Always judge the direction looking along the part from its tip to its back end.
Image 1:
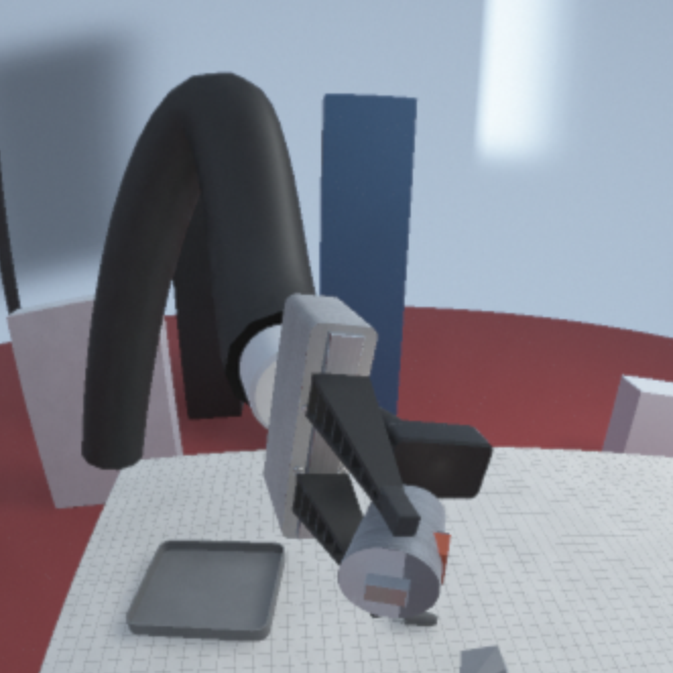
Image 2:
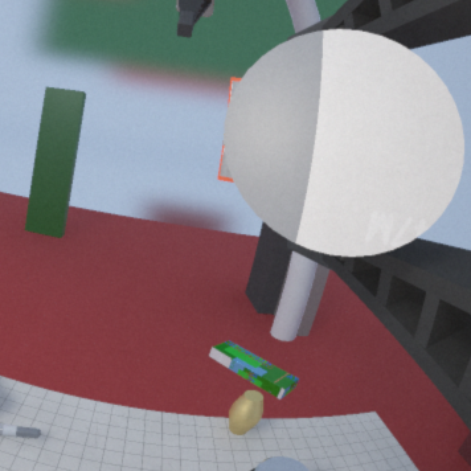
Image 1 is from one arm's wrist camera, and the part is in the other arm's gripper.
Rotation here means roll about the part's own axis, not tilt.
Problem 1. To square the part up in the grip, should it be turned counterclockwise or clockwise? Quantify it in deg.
Clockwise, 8 deg
